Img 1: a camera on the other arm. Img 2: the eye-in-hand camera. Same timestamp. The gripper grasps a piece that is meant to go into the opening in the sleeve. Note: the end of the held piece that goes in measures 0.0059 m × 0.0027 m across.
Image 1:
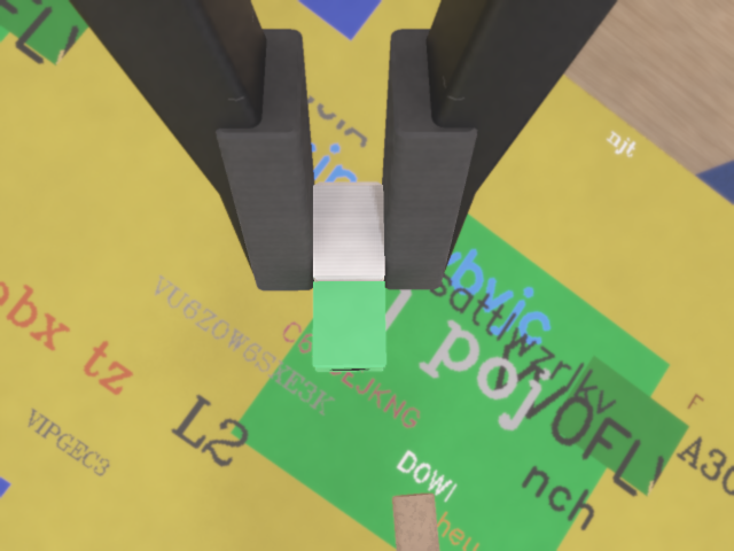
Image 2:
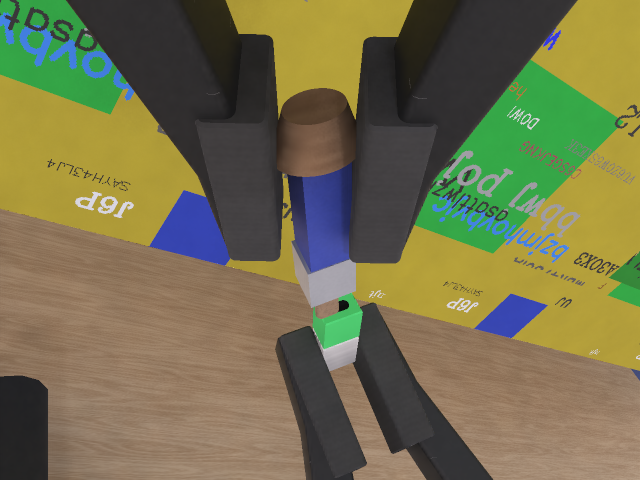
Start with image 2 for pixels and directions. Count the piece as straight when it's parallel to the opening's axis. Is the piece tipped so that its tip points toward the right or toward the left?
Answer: Its tip points toward the right.

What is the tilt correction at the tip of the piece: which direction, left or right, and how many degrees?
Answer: Left, 4°

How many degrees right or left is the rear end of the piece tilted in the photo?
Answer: 4° left.

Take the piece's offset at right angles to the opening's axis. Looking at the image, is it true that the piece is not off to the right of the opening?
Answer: Yes

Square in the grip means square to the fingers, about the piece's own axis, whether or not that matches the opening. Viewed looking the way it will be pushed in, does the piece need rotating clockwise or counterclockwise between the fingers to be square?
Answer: clockwise

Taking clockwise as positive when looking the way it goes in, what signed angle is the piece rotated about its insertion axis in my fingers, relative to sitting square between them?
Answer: -24°

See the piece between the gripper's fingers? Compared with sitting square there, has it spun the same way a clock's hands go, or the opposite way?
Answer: It has spun the opposite way to a clock's hands, by 24°.

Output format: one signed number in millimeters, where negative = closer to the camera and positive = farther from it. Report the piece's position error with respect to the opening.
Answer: -13.3
